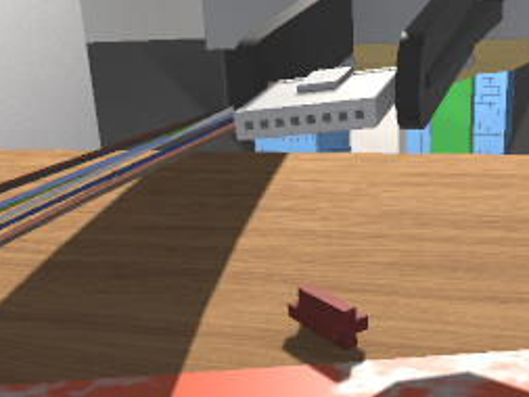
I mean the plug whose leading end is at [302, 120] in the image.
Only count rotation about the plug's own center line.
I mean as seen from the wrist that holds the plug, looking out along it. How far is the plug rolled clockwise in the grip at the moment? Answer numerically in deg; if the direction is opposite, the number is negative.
5.5
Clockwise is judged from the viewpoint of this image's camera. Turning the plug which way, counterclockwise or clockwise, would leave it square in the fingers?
clockwise
